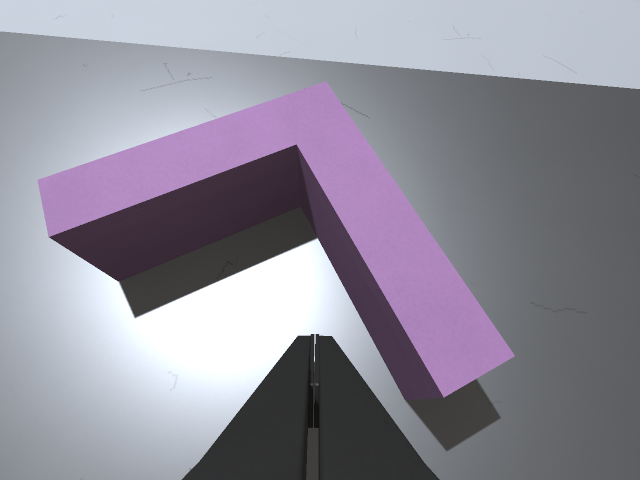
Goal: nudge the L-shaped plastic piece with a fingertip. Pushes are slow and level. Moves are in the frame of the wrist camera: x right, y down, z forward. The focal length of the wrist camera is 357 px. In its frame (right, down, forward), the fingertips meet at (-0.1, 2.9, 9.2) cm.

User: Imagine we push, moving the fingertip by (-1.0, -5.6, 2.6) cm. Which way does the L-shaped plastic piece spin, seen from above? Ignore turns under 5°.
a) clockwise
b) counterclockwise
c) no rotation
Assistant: c

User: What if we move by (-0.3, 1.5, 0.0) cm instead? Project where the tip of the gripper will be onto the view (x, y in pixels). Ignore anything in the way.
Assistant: (303, 408)

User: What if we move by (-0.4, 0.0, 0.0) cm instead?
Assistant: (298, 352)
